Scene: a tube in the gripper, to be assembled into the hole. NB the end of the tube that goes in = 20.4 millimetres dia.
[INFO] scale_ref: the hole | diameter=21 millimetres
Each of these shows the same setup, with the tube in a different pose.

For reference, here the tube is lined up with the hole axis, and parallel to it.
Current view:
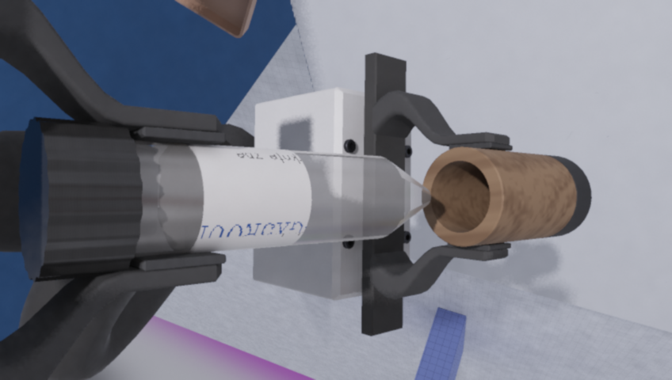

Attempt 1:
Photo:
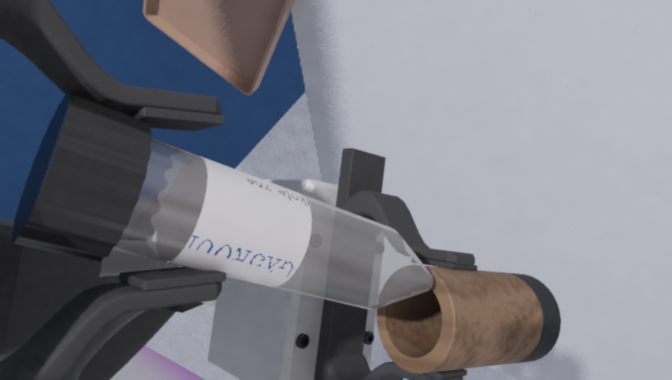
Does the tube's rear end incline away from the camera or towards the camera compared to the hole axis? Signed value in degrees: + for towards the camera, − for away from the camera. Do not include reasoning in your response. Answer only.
-0.2
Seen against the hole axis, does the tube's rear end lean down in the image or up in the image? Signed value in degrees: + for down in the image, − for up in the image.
-9.3
